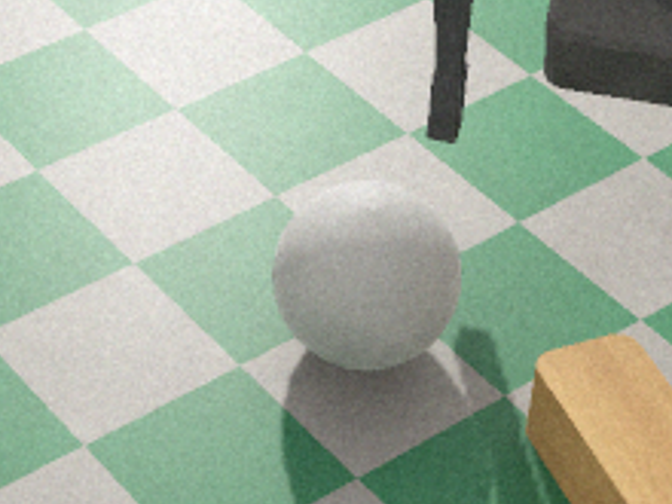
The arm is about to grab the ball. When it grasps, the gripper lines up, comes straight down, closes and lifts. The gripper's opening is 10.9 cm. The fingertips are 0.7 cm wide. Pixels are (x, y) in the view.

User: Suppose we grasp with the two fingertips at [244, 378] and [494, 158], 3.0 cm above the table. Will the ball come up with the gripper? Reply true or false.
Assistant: true
